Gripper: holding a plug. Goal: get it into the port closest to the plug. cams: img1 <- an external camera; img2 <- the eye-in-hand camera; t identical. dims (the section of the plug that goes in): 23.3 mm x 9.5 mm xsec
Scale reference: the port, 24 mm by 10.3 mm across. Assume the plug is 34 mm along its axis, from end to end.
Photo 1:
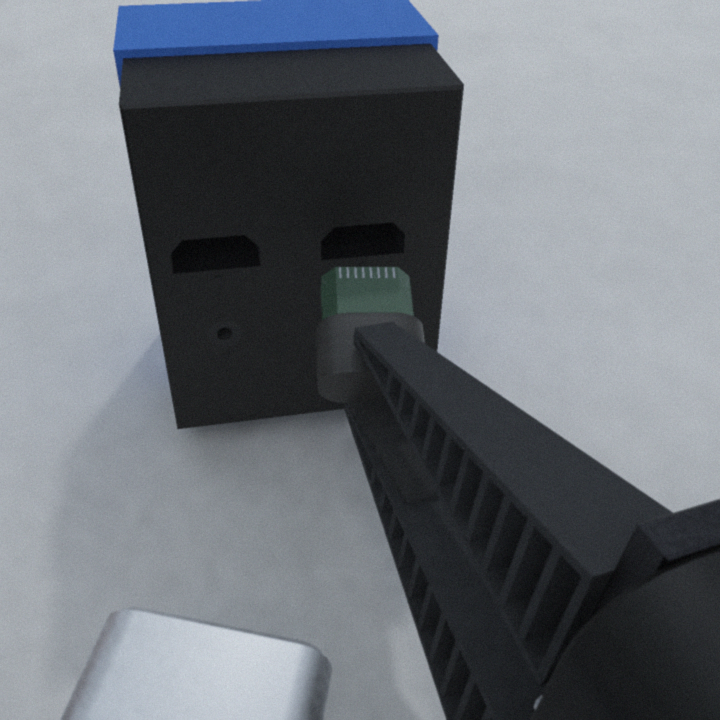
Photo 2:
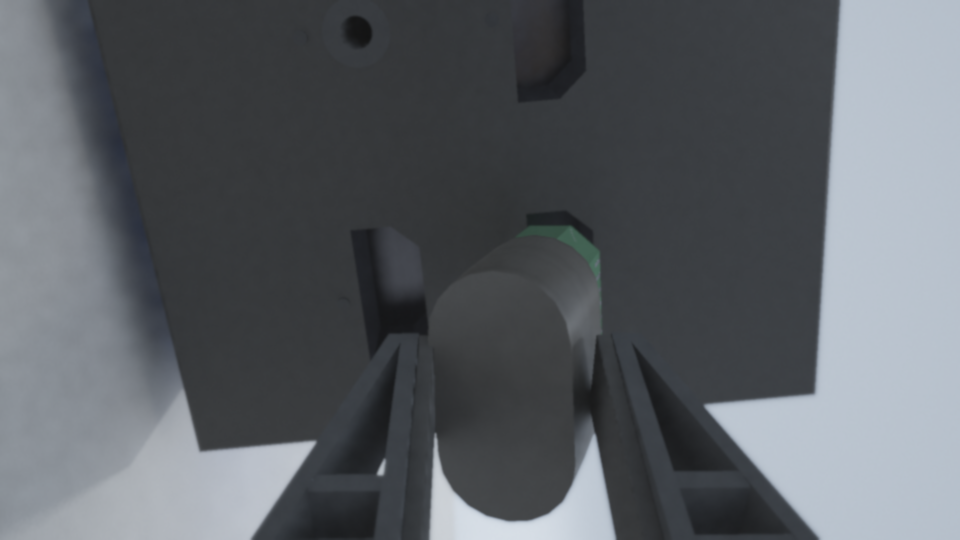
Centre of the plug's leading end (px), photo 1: (365, 277)
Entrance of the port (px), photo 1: (363, 240)
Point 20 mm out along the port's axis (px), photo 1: (378, 279)
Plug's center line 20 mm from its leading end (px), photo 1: (369, 340)
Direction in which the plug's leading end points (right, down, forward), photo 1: [-0.06, -0.84, 0.54]
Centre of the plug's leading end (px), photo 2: (567, 307)
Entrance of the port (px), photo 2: (563, 282)
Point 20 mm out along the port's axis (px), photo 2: (581, 335)
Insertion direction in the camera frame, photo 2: [-0.03, -0.35, 0.94]
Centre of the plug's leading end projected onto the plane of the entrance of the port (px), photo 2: (554, 267)
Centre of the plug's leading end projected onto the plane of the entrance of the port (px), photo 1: (353, 245)
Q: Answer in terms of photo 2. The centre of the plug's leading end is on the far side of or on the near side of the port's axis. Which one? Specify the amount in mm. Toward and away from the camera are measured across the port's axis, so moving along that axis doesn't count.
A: Near side, 3.0 mm
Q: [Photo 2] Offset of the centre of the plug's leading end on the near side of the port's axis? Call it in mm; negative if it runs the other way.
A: 3.0
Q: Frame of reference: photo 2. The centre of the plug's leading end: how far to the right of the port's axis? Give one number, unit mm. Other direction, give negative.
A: -0.6
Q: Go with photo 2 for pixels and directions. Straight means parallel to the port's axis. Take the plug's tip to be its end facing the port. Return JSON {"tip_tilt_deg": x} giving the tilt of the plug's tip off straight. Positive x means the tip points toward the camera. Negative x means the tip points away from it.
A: {"tip_tilt_deg": -12}
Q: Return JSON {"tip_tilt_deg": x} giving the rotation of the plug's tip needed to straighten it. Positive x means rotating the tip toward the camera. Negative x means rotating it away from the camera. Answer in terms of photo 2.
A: {"tip_tilt_deg": 12}
